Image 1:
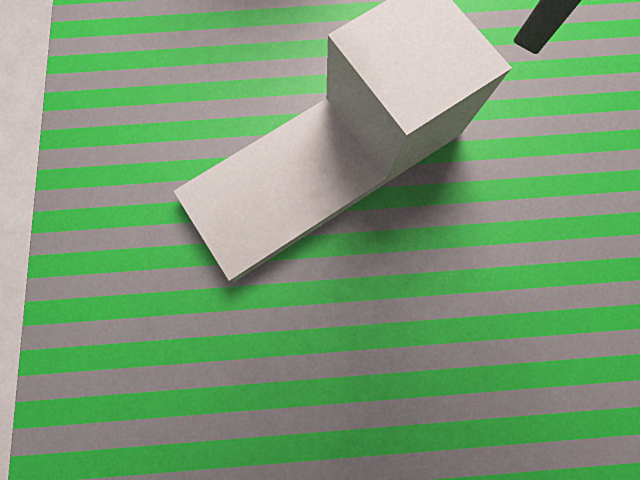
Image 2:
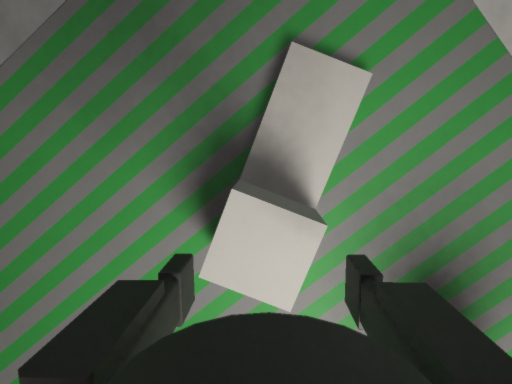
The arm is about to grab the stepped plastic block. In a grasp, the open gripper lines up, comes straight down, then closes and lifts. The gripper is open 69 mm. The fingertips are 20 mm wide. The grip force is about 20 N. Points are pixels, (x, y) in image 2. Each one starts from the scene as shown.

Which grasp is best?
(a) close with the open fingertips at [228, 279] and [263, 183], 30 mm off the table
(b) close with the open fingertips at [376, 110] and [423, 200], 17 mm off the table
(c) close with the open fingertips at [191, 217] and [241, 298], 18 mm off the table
(a)

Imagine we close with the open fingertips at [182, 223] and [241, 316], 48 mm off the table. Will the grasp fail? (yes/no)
yes

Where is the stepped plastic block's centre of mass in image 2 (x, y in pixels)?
[272, 211]
